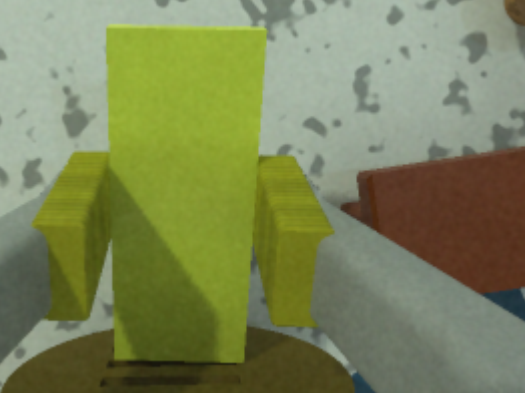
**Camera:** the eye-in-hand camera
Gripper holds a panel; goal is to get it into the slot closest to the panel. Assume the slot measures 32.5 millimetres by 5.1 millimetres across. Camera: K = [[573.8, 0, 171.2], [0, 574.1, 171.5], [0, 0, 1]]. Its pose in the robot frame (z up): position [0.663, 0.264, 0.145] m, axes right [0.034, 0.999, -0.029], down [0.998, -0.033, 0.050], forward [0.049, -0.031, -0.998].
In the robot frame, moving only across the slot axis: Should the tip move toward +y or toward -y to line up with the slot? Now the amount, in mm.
-y, 2.0 mm
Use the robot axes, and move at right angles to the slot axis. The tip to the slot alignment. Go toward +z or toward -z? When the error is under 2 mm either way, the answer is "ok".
ok
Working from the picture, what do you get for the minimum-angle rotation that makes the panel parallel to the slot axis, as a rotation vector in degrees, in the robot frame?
[0, -18, 3]
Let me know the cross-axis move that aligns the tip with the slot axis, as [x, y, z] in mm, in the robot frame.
[0.0, -2.0, -0.1]
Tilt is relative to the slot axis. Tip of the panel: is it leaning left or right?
Left.
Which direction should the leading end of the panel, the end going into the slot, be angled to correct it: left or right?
right
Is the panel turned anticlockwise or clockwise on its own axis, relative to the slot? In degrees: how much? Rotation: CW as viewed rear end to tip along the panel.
0°
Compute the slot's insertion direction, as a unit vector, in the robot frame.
[1.00, 0.00, 0.00]
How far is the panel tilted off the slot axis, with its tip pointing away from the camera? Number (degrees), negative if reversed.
18
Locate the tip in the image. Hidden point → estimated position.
(179, 355)
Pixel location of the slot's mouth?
(171, 362)
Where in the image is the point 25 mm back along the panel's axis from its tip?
(181, 268)
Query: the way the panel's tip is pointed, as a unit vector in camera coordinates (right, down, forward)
[-0.01, 0.94, 0.35]
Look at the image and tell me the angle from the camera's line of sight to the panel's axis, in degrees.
52°
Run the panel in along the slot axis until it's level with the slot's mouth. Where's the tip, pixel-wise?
(179, 362)
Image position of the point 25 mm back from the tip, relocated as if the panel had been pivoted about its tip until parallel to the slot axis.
(175, 257)
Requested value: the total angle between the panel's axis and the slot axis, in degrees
18°
